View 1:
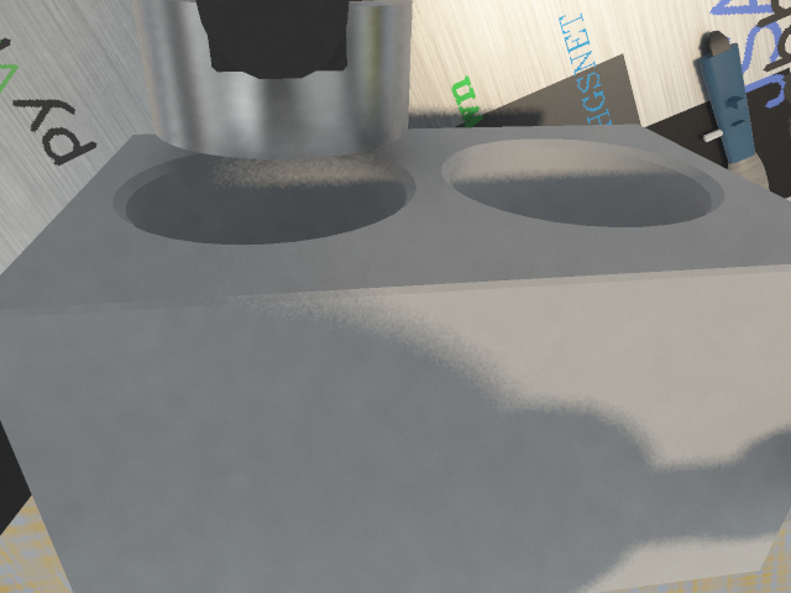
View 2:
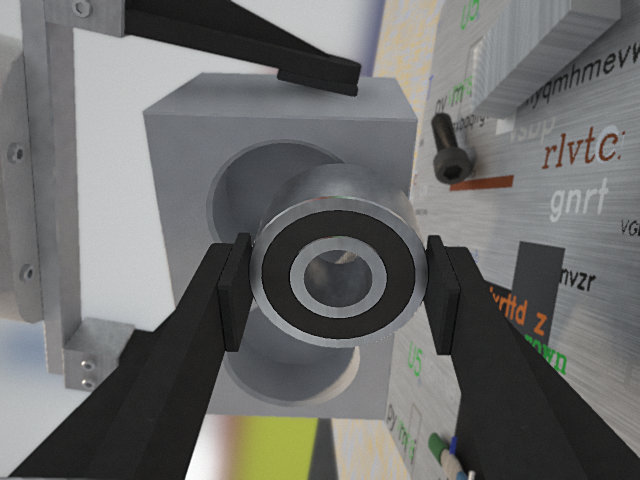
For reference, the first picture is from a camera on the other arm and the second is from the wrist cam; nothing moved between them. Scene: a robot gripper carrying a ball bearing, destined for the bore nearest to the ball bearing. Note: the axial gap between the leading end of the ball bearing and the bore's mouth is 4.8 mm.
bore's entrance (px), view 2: (287, 219)
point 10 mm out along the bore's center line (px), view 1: (262, 102)
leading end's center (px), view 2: (339, 238)
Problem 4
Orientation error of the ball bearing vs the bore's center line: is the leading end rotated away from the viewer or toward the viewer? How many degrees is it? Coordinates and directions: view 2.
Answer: toward, 1.1°
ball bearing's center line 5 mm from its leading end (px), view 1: (282, 84)
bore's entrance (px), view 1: (271, 184)
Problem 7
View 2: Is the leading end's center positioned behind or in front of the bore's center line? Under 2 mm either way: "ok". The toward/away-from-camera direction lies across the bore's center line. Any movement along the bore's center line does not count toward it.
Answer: ok
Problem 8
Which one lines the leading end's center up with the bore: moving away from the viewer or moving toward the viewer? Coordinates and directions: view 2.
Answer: toward
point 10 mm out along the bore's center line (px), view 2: (282, 240)
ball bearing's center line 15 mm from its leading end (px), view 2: (338, 276)
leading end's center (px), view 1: (285, 122)
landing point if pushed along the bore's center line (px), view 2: (339, 228)
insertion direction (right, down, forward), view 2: [0.02, -0.48, 0.88]
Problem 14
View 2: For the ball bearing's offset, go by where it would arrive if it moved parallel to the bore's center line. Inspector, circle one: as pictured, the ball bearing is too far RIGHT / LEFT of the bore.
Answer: Right
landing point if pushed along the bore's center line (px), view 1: (288, 157)
